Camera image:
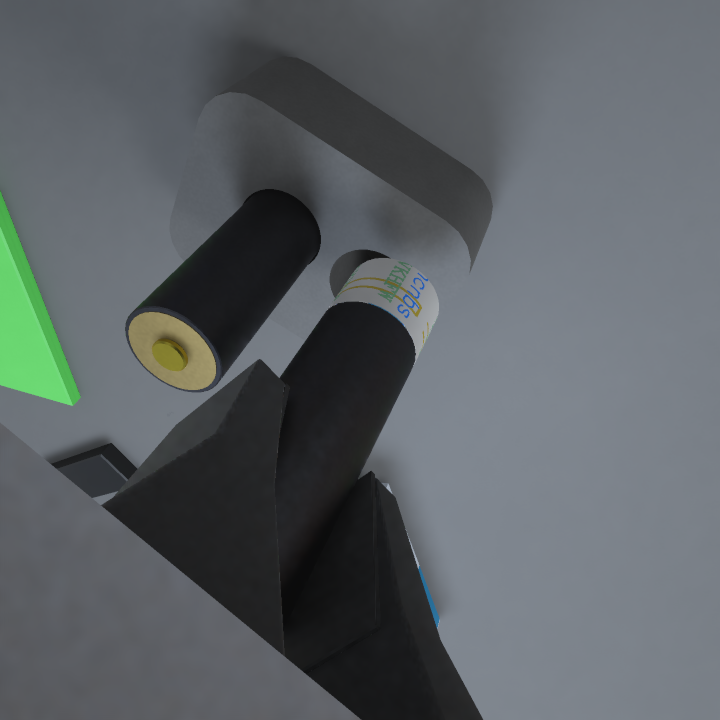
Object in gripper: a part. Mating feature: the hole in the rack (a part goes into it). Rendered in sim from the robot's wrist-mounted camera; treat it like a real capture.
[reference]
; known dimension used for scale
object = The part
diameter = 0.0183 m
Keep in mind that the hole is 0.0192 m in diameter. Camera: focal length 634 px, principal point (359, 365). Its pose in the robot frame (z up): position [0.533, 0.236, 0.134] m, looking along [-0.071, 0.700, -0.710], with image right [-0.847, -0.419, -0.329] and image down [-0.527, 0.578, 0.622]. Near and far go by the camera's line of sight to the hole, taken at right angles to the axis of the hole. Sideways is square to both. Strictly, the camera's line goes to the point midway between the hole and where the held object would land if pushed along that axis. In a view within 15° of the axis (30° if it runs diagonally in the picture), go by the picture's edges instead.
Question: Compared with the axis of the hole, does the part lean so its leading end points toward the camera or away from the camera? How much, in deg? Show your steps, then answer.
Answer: If it were straight, the part would be seen about 38° from end-on
It's seen about 41° from end-on
Its back end leans 41 - 38 = 3° away from the camera, so its leading end points toward the camera
So: 3° toward

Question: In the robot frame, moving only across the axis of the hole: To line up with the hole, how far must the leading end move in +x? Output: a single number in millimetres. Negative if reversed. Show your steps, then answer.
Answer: Move right ≈ -5.1 mm, along [-1.00, -0.06, 0.00]
Move away from the camera ≈ 11.1 mm, along [-0.06, 1.00, 0.00]
x: -5.1 × -1.0 + 11.1 × -0.06 = 4.4 mm
So: 4.4

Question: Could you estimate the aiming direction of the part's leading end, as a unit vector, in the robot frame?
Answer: [-0.03, -0.06, -1.00]

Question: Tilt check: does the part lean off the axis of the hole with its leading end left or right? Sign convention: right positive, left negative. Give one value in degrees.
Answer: 2

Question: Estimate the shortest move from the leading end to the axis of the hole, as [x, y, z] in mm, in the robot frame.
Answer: [4.4, 11.5, 0.0]

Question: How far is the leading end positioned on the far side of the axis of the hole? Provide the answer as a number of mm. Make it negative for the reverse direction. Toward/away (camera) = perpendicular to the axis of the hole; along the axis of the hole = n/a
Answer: -11.1

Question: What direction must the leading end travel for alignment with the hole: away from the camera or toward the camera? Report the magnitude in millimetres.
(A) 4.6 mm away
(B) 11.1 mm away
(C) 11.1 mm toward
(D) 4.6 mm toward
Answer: B
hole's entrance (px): (370, 288)
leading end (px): (393, 298)
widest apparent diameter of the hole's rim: 87 px
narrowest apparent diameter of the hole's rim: 69 px
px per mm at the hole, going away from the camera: 3.6
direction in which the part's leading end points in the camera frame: [0.37, -0.64, 0.67]
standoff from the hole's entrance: 13.2 mm
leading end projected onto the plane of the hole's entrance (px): (412, 263)
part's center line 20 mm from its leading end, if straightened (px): (359, 362)
